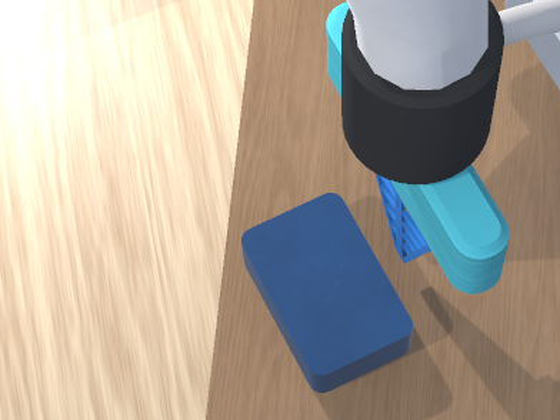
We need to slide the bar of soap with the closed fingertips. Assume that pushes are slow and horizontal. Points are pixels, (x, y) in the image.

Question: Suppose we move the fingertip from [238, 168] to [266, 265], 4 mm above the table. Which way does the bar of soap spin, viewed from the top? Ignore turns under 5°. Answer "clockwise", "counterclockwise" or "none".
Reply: counterclockwise
